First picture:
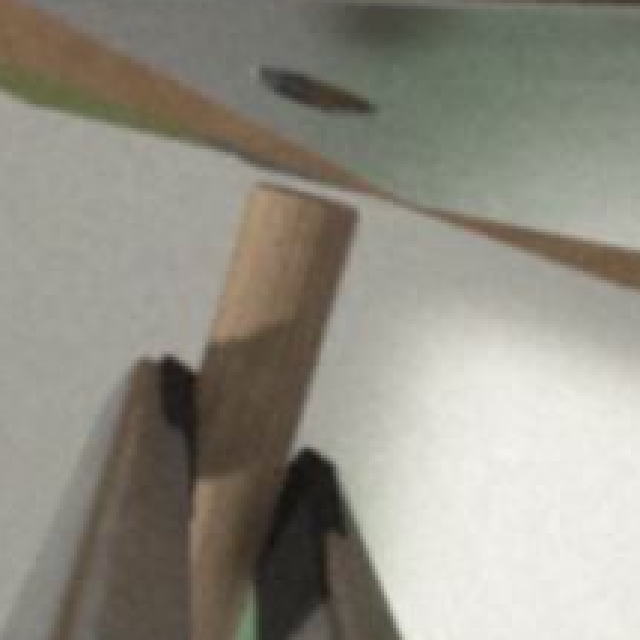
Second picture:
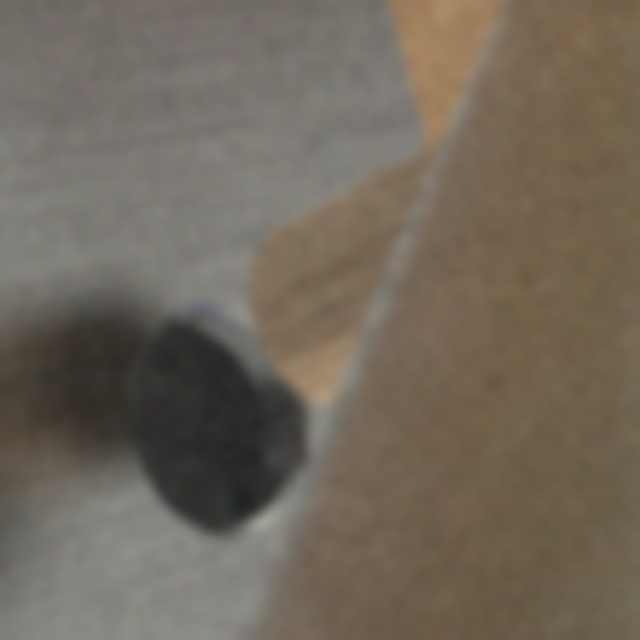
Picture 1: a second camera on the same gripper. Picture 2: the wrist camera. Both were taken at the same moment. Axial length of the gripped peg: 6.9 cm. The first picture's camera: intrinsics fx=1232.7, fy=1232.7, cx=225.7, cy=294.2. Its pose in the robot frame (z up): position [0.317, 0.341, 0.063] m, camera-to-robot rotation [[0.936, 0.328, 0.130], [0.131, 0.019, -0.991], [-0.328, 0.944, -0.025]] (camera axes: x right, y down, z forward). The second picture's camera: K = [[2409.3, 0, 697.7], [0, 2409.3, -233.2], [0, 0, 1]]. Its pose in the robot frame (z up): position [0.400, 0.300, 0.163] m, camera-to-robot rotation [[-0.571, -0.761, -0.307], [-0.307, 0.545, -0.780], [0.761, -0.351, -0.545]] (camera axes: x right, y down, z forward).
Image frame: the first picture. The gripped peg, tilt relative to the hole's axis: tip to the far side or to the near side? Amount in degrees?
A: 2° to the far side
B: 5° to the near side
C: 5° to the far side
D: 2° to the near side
B
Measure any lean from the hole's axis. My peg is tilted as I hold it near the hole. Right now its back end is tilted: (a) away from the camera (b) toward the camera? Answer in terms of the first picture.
a
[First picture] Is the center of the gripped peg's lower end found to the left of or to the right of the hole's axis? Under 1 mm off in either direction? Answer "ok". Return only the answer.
right
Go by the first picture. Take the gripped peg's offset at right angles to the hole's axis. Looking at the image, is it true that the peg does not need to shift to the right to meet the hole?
Yes
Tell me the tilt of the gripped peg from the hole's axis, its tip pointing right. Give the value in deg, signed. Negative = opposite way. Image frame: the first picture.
-3
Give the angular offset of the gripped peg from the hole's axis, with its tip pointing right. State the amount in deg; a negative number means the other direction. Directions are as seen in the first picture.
-3
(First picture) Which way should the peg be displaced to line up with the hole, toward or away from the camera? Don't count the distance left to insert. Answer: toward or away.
toward
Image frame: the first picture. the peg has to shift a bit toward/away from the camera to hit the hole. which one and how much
toward, 4 mm
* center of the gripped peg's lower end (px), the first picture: [308, 194]
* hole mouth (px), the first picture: [317, 95]
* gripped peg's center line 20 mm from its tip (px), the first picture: [258, 366]
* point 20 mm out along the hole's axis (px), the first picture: [257, 269]
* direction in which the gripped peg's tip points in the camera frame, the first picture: [0.27, -0.96, -0.07]
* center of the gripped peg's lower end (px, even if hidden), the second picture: [315, 315]
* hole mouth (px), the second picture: [222, 417]
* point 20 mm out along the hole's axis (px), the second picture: [433, 351]
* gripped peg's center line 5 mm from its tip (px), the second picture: [368, 289]
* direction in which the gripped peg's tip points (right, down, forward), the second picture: [-0.74, 0.45, 0.50]
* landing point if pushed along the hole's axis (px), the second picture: [214, 349]
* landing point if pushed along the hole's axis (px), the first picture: [337, 109]
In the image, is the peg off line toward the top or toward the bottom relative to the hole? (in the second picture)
Toward the top
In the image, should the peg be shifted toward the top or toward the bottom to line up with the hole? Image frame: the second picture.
Toward the bottom
